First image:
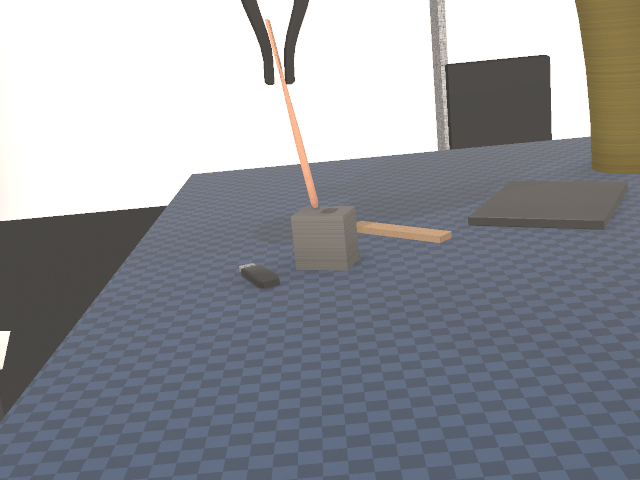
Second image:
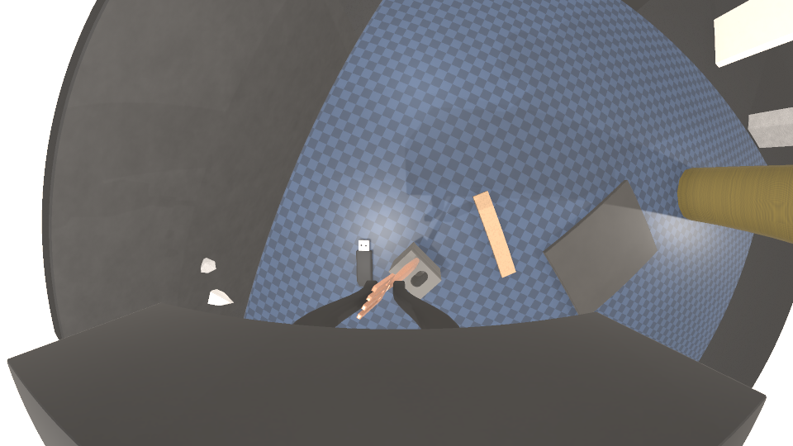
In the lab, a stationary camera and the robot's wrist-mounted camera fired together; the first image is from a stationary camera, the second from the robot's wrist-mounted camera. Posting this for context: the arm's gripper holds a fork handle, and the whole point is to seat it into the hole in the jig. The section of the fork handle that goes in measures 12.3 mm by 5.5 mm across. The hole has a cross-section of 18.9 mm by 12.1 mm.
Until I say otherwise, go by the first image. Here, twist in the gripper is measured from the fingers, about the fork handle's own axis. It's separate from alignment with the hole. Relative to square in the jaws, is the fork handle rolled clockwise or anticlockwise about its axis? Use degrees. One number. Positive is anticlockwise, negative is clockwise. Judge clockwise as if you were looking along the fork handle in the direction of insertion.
-29
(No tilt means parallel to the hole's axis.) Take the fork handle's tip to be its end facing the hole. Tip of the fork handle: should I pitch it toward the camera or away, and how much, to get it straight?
Away, 4°
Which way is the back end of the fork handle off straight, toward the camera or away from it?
Away from the camera, by 4°.
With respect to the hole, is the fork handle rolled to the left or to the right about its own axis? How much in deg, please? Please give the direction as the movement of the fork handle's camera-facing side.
17° right
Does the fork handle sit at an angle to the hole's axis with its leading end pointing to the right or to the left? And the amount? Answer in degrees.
9° right
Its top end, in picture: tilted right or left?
left
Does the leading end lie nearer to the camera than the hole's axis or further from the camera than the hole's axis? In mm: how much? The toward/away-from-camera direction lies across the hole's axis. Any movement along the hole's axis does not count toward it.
13 mm further
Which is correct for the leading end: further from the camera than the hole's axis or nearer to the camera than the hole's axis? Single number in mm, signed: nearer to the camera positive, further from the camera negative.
-13
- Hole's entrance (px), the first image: (329, 210)
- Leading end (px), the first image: (315, 207)
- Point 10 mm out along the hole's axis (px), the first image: (328, 198)
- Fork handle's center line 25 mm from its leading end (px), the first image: (307, 177)
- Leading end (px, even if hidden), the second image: (415, 263)
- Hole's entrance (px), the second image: (419, 278)
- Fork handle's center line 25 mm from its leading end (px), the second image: (411, 266)
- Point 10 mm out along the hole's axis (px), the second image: (418, 282)
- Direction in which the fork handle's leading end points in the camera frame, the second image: [0.20, 0.04, 0.98]
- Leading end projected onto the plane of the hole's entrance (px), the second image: (415, 262)
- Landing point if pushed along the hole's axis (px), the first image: (315, 208)
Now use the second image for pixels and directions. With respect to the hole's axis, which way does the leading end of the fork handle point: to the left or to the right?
Right
